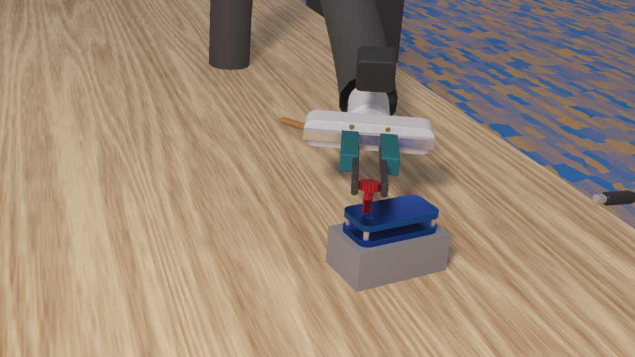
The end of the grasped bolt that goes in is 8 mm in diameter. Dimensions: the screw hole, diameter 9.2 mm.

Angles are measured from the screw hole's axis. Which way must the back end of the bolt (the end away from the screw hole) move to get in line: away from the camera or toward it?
Toward it
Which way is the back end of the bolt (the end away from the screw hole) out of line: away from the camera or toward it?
Away from the camera
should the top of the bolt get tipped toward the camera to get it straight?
yes
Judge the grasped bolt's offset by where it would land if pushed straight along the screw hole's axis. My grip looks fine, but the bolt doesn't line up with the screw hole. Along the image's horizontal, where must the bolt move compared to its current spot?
To the right of it.
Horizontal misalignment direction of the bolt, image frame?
left
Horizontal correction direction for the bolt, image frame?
right
